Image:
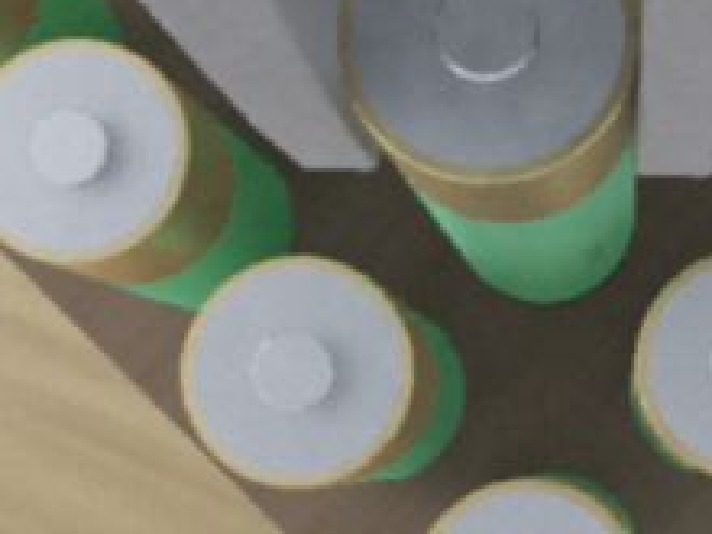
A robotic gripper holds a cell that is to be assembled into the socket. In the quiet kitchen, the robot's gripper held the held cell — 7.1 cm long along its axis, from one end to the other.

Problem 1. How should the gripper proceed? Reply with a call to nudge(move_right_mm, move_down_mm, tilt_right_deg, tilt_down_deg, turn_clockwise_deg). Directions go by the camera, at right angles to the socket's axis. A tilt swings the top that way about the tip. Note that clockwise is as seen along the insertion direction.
nudge(0.0, -0.1, 0, 0, 0)
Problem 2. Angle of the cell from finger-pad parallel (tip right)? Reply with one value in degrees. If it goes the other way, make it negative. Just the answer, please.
1
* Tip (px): (545, 214)
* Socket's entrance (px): (546, 217)
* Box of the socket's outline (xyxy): [457, 130, 634, 305]
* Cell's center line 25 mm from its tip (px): (531, 170)
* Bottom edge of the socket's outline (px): (545, 306)
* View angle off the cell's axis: 11°
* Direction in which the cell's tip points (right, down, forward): [0.00, 0.10, 1.00]
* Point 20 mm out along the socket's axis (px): (536, 185)
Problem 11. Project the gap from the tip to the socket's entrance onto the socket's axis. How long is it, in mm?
Can't tell exactly when looking along the axis: about 0 to 15 mm. A side view would help.
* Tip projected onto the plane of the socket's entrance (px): (546, 218)
